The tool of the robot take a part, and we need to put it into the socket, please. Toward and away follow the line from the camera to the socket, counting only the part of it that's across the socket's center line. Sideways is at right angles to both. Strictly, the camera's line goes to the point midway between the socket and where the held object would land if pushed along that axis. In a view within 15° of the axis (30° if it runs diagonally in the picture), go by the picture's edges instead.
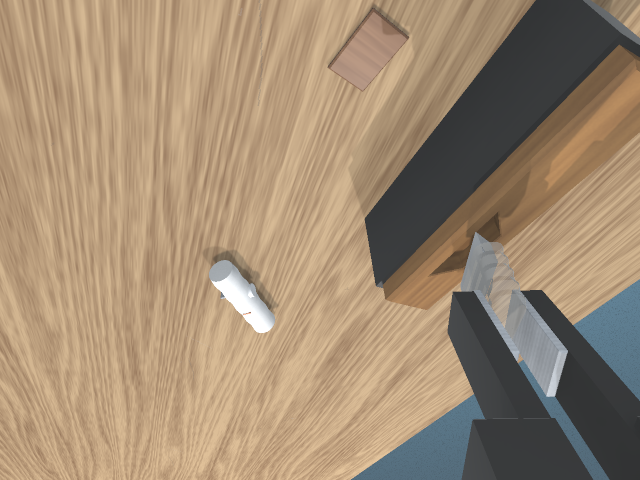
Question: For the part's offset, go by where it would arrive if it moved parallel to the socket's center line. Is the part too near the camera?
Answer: No

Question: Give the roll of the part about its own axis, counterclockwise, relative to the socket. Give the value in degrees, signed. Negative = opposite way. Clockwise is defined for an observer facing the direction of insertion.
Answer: 29

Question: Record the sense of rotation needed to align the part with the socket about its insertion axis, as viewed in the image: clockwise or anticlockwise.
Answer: clockwise

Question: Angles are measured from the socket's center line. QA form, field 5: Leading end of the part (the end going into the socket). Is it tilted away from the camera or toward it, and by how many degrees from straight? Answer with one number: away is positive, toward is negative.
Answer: 5°

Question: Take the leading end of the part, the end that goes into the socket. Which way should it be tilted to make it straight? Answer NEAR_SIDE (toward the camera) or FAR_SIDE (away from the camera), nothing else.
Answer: NEAR_SIDE

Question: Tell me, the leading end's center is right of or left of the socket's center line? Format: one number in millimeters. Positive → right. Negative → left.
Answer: 0

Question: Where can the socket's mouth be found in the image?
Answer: [471, 250]

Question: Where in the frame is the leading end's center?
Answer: [475, 259]

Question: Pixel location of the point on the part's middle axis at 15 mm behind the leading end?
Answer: [487, 292]

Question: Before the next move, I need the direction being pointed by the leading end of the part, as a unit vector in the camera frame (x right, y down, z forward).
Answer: [-0.01, -0.71, 0.71]

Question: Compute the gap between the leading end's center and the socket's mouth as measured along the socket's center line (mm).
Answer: 3

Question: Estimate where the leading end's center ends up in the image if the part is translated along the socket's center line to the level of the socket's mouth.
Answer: [473, 253]

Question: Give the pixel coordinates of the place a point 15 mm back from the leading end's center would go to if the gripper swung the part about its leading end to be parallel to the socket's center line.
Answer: [488, 294]
